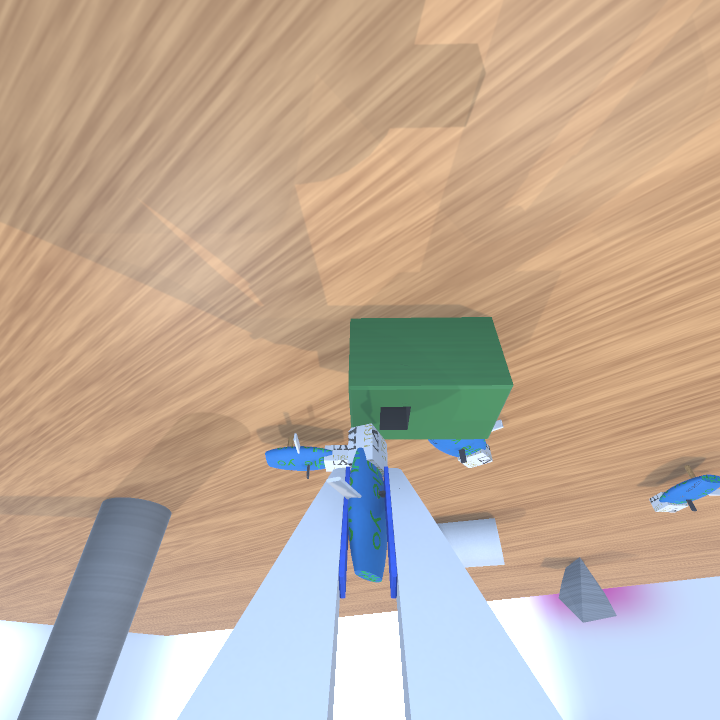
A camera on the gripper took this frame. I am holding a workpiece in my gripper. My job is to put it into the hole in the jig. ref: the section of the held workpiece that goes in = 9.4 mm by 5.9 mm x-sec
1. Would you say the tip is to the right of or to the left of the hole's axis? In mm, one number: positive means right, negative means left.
-7
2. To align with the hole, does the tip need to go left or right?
Right
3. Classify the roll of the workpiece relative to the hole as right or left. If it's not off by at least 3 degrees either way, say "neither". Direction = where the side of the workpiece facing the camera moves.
Left
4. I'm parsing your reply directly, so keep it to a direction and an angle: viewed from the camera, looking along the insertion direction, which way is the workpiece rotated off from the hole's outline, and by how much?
counterclockwise 23.1°
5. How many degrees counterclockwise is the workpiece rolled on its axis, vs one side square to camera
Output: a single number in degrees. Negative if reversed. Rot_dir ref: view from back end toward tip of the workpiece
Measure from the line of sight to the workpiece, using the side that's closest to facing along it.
+23.0
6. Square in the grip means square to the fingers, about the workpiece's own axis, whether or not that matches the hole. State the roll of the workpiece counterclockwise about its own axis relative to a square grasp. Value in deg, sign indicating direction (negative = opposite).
+23.1
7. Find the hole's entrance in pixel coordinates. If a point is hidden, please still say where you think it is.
[394, 418]
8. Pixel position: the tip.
[368, 433]
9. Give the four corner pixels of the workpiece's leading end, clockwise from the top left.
[351, 427], [371, 423], [384, 439], [365, 443]
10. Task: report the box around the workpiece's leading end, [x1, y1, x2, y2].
[351, 423, 384, 443]
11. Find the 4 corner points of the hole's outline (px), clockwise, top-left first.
[380, 406], [411, 406], [407, 429], [379, 430]
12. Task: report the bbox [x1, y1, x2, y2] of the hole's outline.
[379, 406, 411, 430]
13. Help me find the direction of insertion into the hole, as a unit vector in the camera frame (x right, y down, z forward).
[0.00, -0.76, 0.65]
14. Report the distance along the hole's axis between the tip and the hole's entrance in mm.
4 mm
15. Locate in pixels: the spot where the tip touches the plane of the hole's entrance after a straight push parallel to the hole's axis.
[368, 419]
